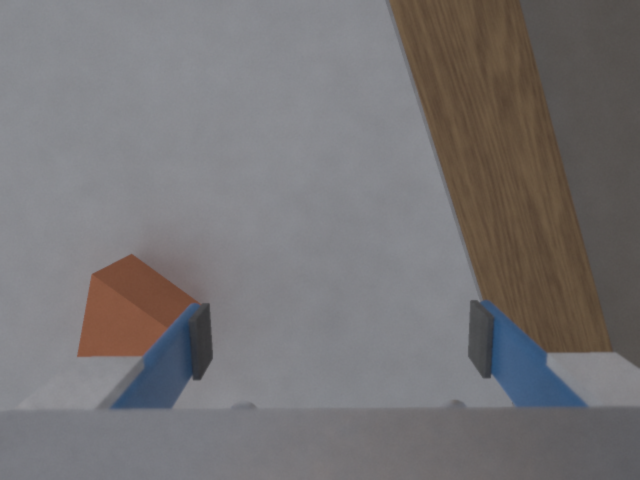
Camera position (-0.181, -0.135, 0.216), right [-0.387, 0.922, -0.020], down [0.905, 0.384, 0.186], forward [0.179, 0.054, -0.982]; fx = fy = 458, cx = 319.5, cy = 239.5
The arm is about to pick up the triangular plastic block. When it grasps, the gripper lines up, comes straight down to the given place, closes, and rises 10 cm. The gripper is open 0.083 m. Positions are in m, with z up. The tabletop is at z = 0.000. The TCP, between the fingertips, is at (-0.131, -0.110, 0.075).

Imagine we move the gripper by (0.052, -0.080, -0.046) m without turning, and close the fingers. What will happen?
It's held firmly, and lifts cleanly.

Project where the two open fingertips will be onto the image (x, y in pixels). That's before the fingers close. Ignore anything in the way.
(25, 325) and (214, 323)
